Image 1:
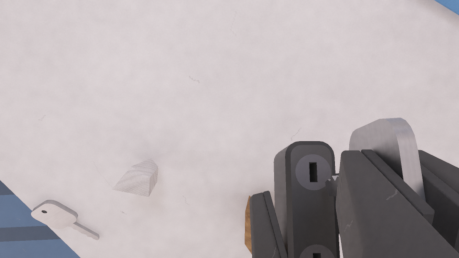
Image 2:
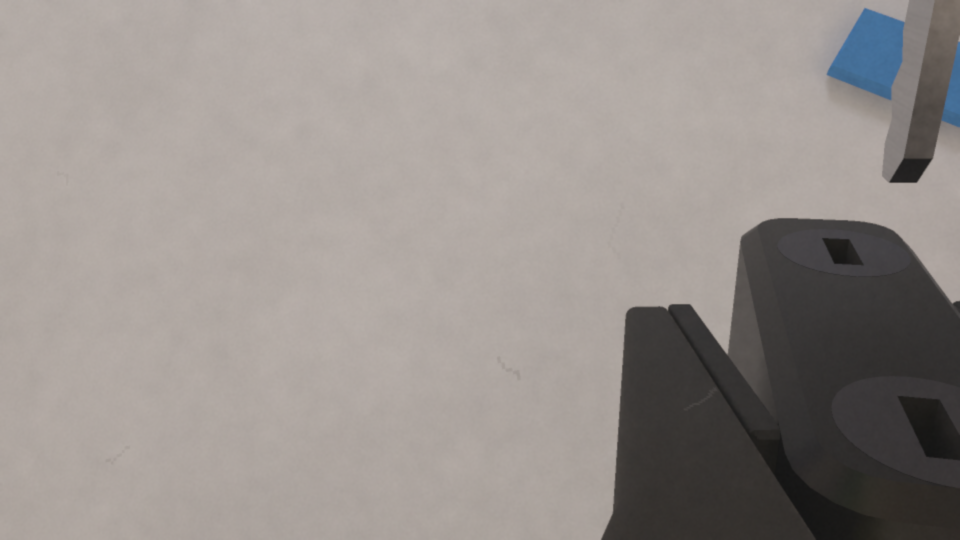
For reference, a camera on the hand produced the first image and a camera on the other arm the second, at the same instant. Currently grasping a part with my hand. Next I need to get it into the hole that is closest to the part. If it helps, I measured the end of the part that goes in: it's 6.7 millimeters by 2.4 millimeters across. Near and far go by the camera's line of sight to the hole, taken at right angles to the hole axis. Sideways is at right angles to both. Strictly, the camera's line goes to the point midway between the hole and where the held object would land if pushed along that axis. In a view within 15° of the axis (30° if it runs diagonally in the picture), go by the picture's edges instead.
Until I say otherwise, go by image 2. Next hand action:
Roll the part 3 degrees clockwise, as seen from its rear end. Move the part 3.8 mm to the left and 3.8 mm away from the viewer. Then guide it straight in.
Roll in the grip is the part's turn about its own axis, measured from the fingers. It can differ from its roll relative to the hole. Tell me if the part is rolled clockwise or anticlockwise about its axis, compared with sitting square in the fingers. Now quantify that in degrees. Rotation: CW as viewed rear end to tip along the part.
anticlockwise, 3 degrees
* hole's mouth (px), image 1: (313, 172)
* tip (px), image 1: (329, 185)
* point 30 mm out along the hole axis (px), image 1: (340, 167)
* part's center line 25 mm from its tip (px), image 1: (357, 184)
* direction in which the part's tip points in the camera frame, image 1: [-0.01, 0.16, 0.99]
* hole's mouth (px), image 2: (842, 251)
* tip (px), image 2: (899, 179)
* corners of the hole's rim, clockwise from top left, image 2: (821, 238), (849, 239), (864, 265), (834, 264)
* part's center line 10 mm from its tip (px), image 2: (920, 70)
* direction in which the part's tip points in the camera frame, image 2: [0.04, 0.91, 0.41]
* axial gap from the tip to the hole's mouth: 9.4 mm
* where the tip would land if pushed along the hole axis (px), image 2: (880, 271)
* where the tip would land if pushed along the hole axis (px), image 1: (321, 185)
